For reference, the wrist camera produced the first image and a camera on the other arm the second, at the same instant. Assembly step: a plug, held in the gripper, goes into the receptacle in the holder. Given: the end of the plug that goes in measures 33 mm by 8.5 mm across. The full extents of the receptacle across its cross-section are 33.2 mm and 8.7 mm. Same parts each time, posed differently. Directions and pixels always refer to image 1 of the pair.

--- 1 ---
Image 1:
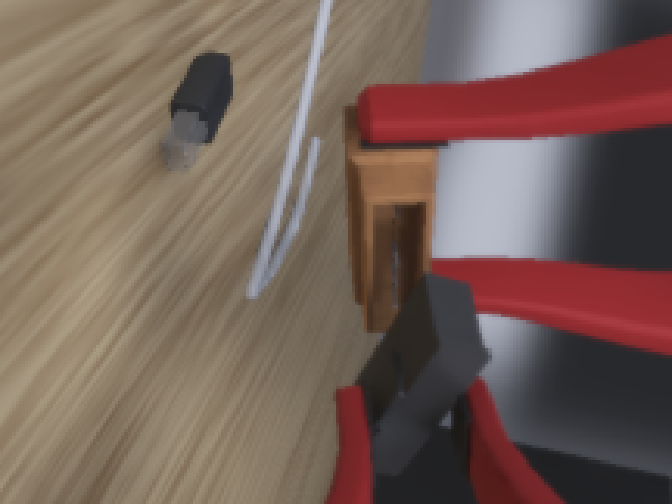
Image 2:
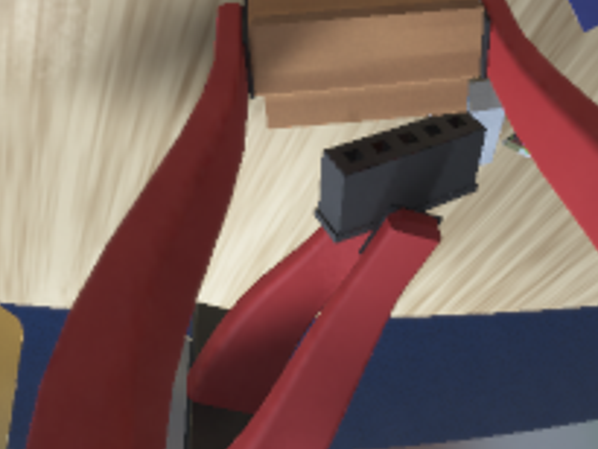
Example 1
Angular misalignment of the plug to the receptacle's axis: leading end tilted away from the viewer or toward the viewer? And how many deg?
away, 5°
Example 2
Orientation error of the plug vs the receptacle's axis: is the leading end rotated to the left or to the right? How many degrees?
left, 1°
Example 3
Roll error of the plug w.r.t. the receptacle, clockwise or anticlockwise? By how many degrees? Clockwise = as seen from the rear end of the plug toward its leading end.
clockwise, 24°
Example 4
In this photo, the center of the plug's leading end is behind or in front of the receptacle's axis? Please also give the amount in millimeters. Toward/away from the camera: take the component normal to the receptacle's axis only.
behind, 8 mm
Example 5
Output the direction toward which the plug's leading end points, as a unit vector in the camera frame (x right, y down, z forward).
[-0.05, -0.81, 0.59]

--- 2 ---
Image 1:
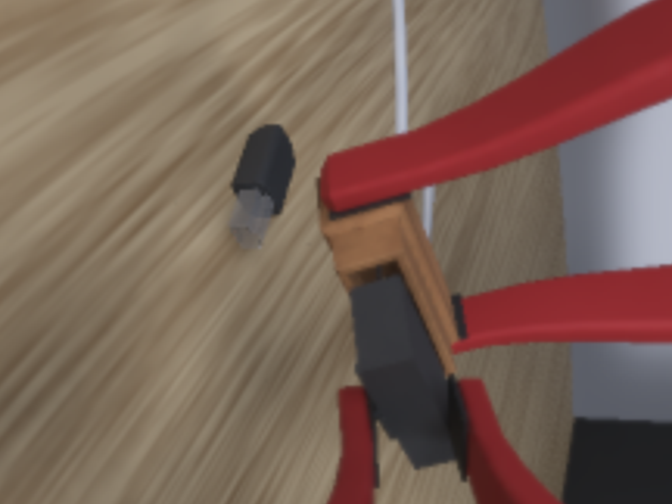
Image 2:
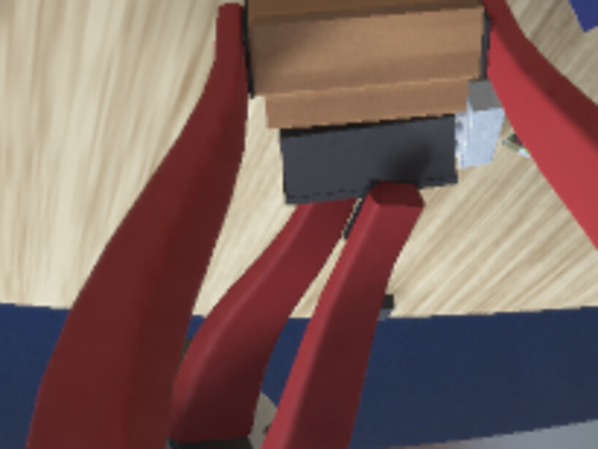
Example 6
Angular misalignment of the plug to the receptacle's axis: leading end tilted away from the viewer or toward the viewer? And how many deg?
toward, 3°
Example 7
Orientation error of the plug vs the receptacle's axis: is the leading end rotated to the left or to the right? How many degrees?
0°
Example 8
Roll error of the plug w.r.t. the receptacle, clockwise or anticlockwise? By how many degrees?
0°
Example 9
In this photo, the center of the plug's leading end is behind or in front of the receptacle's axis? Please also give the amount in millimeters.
0 mm
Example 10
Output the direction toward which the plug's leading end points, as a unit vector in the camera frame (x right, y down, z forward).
[-0.06, -0.85, 0.52]

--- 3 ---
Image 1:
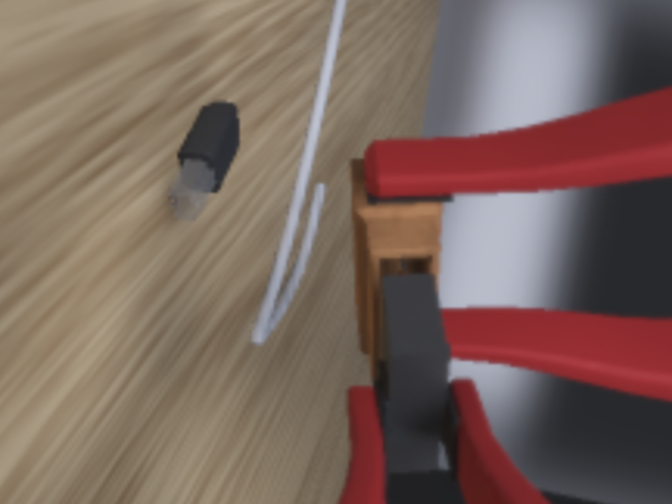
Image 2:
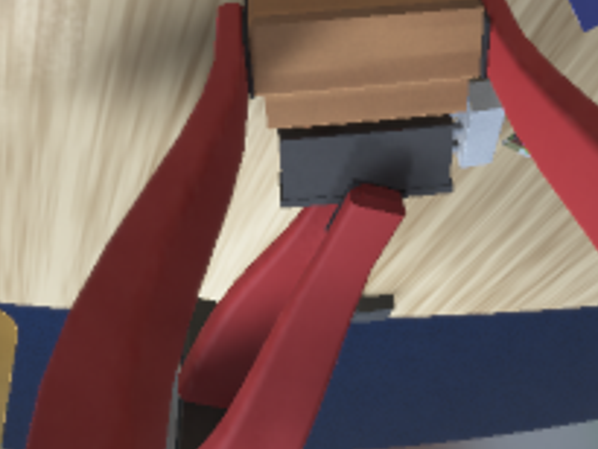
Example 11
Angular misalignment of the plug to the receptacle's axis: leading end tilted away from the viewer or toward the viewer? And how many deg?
0°
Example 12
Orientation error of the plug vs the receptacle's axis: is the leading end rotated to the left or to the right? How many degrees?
0°
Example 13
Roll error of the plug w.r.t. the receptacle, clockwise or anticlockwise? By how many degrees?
0°
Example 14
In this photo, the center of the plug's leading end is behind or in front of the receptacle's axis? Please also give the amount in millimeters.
0 mm
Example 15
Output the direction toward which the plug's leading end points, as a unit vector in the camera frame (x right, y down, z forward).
[-0.05, -0.83, 0.56]

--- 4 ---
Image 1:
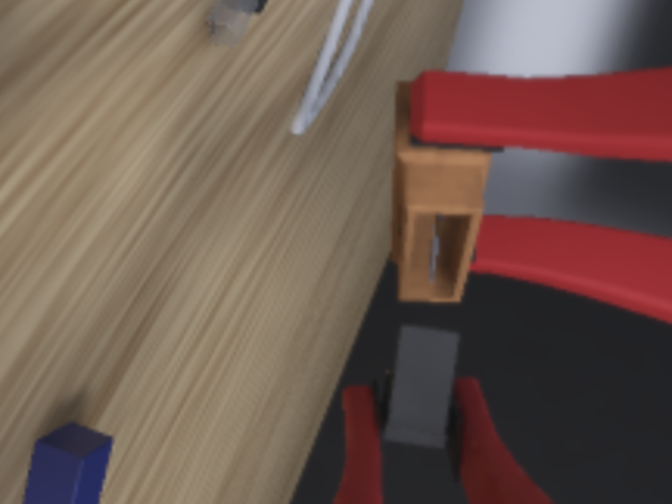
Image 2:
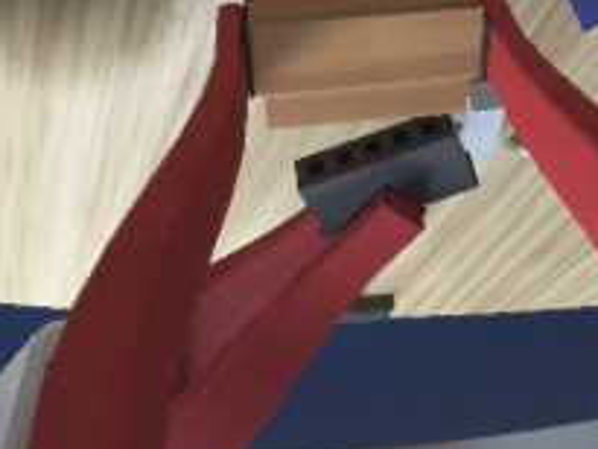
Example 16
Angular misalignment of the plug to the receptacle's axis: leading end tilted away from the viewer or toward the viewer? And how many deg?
toward, 19°
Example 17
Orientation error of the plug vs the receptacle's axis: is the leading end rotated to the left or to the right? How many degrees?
right, 8°
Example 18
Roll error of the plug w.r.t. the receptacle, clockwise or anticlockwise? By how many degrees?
0°
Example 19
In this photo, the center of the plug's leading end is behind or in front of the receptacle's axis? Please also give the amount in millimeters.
behind, 1 mm
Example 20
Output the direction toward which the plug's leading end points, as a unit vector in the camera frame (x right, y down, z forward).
[0.14, -0.99, -0.10]
